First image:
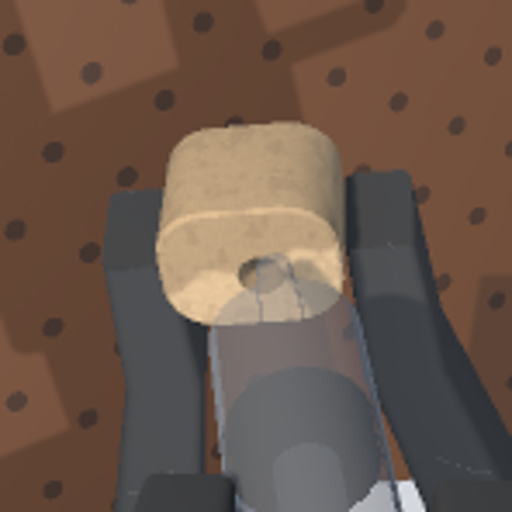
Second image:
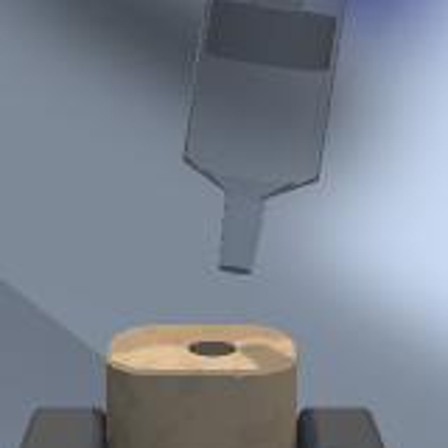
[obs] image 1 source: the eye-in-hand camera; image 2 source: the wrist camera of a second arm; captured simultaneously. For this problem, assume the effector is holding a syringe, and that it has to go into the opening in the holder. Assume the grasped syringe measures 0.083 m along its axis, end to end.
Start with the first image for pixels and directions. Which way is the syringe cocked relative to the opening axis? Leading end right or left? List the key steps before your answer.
Leading end at (273, 267)
30 mm back along its center line: (306, 468)
If it were straight, that would be at (260, 481)
The difference has a component of 45.4 px right
At about 10.8 px/mm, that's 45.4 / 10.8 = 4.2 mm
Its tail end leans asin(4.2 / 30) = 8° that way, so its leading end points left
Answer: left

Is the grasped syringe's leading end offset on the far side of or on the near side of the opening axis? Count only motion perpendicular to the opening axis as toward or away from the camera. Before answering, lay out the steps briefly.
The first image: leading end at (273, 267), opening at (261, 275)
The second image: leading end at (234, 270), opening at (212, 348)
Let g be the gap along the axis, d the offset away from the first image's camera, and s the offset to the right in the first image
s ≈ 1.3 mm
In the first image it looks -1.0 mm out along the axis: 0.66 g + 0.75 d = -1.0
In the second image it looks 8.8 mm out along the axis: 0.95 g - 0.3 d - 0.05 s = 8.8
Solving: g = 7.0 mm, d = -7.5 mm
Answer: near side

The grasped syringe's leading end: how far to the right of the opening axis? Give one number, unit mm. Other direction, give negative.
1.3

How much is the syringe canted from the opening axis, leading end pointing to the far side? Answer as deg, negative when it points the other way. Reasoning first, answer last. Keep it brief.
Leading end at (273, 267)
30 mm back along its center line: (306, 468)
If it were straight, that would be at (260, 481)
The difference has a component of 13.5 px to the near side
At about 7.45 px/mm, that's 13.5 / 7.45 = 1.8 mm
Its tail end leans asin(1.8 / 30) = 3° that way, so its leading end points to the far side
Answer: 3
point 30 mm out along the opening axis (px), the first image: (246, 478)
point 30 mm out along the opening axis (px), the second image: (211, 75)
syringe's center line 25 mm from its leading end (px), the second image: (267, 52)
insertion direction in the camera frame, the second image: [0.01, 0.99, 0.13]
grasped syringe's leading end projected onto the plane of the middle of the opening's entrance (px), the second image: (234, 329)
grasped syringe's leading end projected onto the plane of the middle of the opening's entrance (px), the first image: (276, 225)

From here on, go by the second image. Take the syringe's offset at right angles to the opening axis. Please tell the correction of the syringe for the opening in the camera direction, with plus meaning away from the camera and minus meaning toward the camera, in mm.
-7.1 mm

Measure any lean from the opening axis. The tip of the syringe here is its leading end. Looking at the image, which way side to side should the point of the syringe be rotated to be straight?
Right
